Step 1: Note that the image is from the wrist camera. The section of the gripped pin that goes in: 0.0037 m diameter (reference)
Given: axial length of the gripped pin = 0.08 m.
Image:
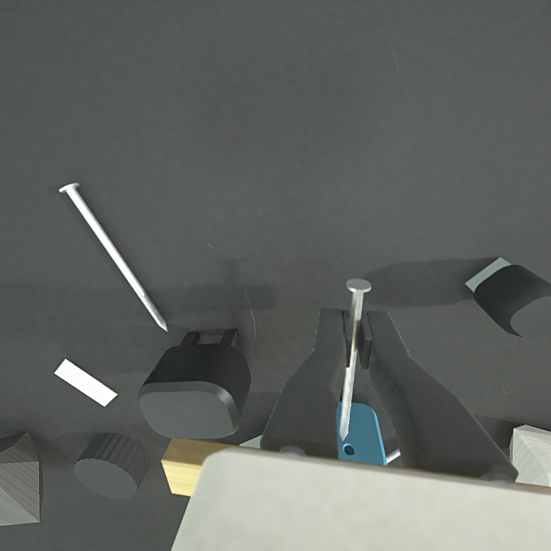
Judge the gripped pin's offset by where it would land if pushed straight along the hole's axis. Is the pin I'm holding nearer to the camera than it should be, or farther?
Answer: It's farther than it should be.
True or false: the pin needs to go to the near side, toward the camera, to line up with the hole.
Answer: True
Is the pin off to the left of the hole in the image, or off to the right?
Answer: It's off to the left.
